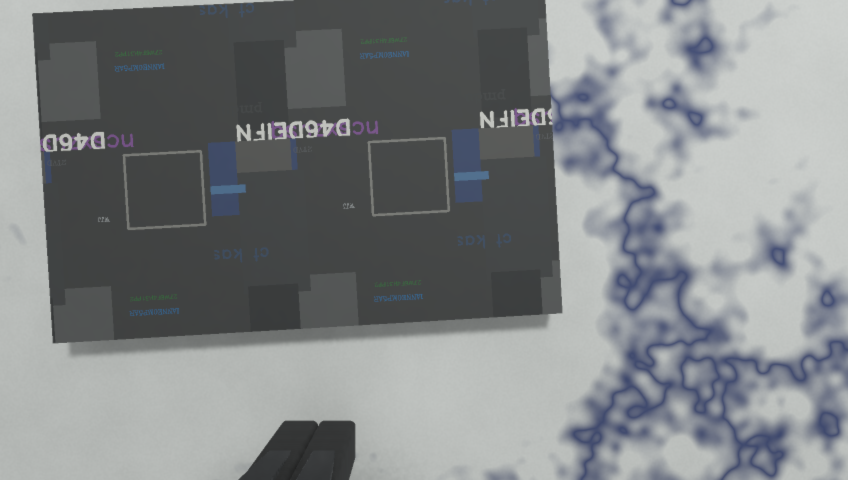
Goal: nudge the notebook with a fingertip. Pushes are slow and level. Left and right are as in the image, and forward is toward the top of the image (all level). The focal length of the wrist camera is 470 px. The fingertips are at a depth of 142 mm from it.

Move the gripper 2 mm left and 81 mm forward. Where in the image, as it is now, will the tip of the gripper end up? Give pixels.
(311, 173)

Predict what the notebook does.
It slides along with almost no turn.

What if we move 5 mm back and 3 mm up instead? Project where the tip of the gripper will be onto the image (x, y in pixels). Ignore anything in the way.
(316, 464)

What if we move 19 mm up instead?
(303, 471)
